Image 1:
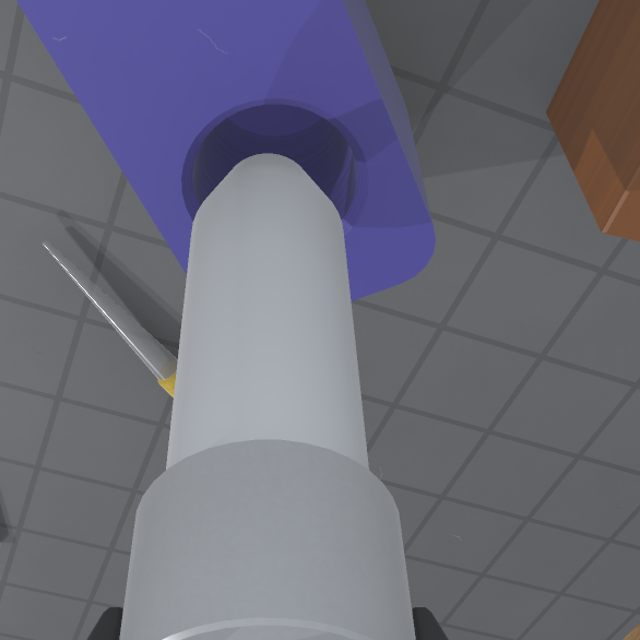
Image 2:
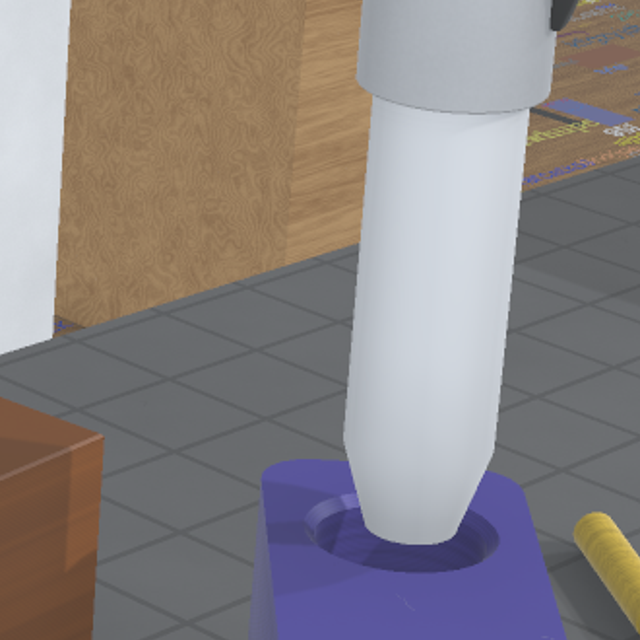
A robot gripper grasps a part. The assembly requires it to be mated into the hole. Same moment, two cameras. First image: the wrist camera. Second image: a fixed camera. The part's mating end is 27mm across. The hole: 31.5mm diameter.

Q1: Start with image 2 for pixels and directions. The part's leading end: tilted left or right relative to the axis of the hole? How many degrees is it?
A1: right, 0.2 degrees
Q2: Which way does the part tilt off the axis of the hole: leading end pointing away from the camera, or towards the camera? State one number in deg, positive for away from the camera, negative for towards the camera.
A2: -0.1
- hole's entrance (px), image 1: (275, 186)
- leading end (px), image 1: (267, 192)
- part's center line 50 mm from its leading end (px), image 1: (267, 363)
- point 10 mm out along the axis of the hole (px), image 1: (275, 214)
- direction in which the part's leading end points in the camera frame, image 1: [0.00, -0.66, 0.75]
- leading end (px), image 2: (410, 525)
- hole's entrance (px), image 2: (401, 531)
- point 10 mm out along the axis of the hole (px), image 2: (406, 480)
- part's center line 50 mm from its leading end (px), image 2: (435, 265)
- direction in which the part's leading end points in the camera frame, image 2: [-0.04, 0.92, 0.38]
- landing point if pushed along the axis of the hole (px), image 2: (409, 531)
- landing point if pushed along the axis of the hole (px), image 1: (267, 189)
